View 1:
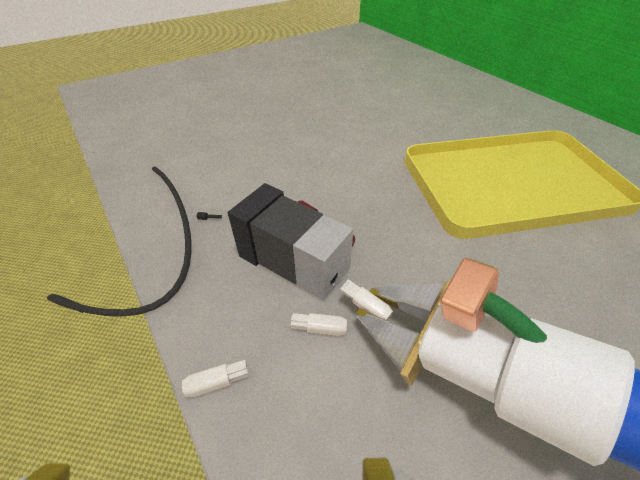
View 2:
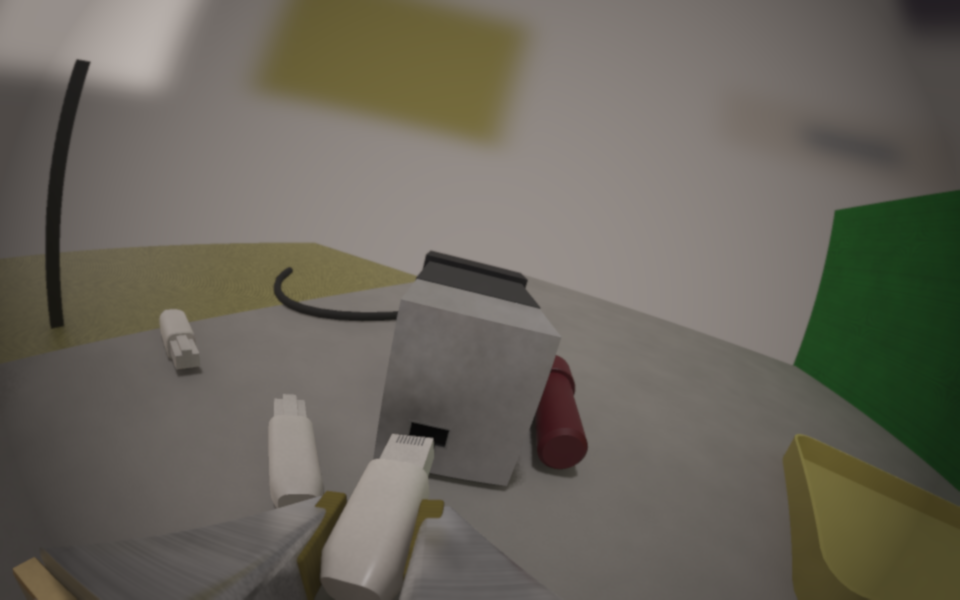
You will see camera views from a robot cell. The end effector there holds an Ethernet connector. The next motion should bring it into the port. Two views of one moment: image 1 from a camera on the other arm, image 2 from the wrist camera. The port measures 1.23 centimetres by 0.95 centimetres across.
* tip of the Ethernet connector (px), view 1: [344, 285]
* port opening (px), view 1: [334, 278]
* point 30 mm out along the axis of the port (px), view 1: [361, 293]
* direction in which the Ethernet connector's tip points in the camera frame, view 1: [-0.76, -0.51, 0.39]
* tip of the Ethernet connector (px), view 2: [413, 445]
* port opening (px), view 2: [428, 434]
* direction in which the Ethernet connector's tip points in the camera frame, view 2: [0.09, -0.25, 0.96]
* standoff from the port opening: 13.5 mm
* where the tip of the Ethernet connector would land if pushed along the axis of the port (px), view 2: [418, 420]
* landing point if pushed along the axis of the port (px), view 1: [331, 278]
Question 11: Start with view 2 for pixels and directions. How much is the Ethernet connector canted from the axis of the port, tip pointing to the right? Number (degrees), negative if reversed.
+7
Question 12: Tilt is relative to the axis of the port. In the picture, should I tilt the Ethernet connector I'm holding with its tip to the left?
Yes
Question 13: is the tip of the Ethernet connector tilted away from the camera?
no
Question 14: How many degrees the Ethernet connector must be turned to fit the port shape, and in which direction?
13° clockwise
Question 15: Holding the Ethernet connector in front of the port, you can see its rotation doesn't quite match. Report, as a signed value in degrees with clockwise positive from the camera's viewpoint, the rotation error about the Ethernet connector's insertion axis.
-13 degrees
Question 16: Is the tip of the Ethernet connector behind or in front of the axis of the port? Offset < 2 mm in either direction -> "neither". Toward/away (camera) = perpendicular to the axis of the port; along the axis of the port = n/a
in front
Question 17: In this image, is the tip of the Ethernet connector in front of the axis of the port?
yes
